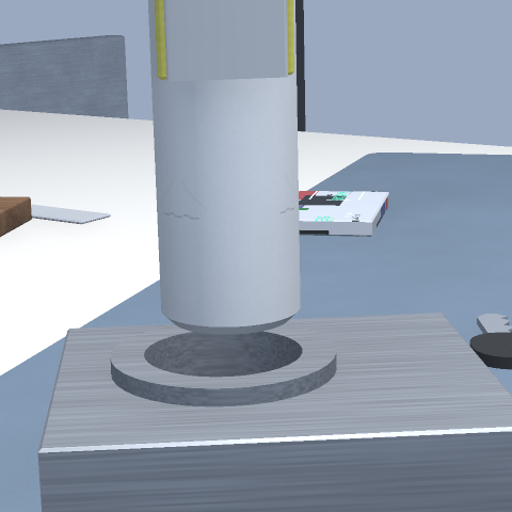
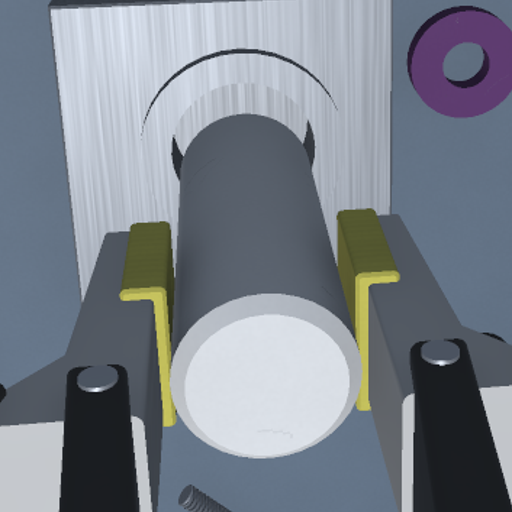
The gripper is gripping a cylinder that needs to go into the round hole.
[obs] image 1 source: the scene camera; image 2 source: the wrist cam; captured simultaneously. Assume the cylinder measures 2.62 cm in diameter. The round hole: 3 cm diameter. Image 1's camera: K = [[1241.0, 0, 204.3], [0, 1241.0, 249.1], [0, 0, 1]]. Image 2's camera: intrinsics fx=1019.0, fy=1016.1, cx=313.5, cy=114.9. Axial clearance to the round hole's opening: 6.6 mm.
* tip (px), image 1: (231, 317)
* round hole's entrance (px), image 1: (223, 351)
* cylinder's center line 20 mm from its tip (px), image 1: (228, 213)
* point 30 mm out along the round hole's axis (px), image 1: (218, 195)
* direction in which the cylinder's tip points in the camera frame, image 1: [0.03, 0.97, 0.22]
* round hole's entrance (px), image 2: (243, 151)
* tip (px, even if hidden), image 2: (245, 170)
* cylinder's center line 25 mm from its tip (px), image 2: (250, 223)
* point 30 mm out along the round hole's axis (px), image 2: (250, 211)
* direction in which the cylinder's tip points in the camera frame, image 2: [-0.10, -0.33, 0.94]
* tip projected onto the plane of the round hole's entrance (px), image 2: (244, 158)
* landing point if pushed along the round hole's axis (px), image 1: (232, 351)
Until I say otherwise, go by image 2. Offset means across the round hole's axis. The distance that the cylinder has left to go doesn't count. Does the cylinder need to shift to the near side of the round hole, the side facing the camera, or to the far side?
near
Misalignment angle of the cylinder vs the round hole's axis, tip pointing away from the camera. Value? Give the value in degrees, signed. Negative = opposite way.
0
